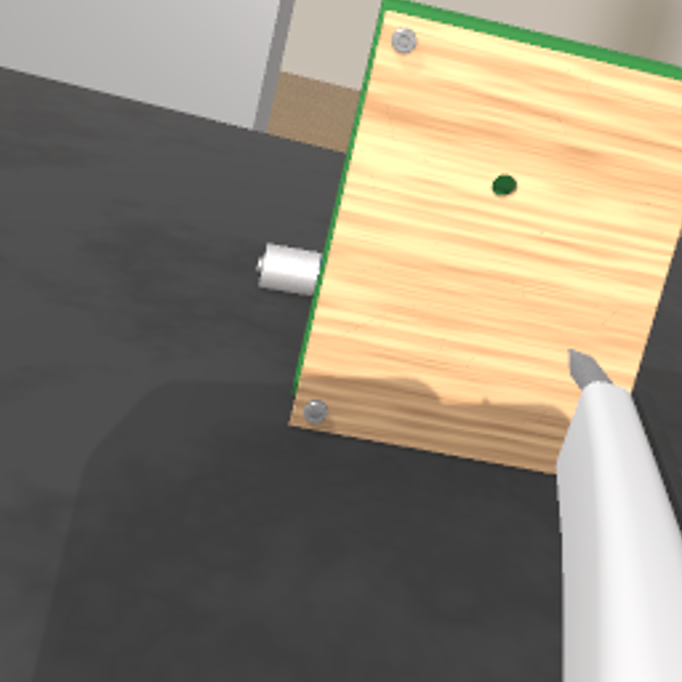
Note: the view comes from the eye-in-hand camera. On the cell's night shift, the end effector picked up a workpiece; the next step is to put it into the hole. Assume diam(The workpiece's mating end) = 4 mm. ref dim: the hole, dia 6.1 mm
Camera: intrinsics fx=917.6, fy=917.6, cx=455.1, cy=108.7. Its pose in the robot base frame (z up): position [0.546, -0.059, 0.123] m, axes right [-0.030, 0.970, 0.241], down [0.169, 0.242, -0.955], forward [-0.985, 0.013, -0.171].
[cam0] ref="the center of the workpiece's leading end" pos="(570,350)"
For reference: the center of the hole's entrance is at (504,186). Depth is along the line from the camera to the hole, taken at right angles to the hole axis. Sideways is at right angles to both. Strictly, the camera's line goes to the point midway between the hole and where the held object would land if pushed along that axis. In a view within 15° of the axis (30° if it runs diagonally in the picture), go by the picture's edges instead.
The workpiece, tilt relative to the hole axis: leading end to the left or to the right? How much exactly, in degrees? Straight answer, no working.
left, 7°

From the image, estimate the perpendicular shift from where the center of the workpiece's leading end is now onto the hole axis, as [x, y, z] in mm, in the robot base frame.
[-0.2, 1.9, -0.5]

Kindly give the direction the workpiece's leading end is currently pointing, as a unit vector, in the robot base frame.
[-0.98, -0.21, -0.06]
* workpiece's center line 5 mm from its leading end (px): (581,365)
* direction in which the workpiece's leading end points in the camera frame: [-0.19, -0.16, 0.97]
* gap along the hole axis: 88 mm
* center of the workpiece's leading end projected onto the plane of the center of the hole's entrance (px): (497,183)
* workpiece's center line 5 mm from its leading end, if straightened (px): (577,366)
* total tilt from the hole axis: 7°
